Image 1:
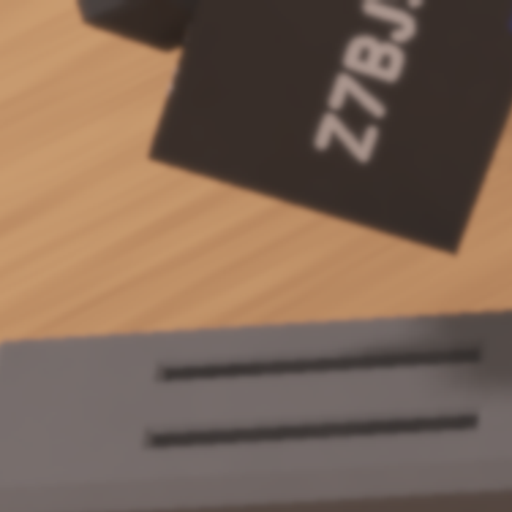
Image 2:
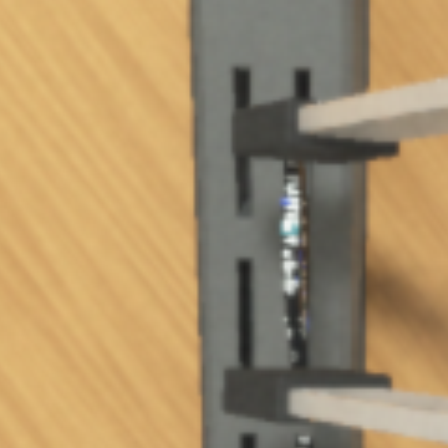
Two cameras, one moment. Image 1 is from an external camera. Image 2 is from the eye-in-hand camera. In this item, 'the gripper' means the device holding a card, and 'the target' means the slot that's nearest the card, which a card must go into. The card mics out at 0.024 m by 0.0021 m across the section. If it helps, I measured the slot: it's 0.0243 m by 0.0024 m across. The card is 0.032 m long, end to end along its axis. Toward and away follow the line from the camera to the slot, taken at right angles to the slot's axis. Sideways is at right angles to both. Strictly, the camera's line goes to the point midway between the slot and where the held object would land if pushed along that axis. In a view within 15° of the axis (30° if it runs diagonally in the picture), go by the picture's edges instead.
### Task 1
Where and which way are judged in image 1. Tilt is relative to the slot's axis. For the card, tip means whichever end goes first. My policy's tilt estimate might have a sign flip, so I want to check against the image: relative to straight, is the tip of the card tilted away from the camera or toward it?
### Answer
The tip is tilted toward the camera.
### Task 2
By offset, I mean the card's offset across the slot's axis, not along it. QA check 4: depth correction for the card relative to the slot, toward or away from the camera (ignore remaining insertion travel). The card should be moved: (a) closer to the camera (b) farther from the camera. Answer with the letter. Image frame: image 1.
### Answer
a
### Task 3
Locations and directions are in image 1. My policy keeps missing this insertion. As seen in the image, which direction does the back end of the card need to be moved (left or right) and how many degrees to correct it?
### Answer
Left, 24 degrees
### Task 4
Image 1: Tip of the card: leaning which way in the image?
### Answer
Left
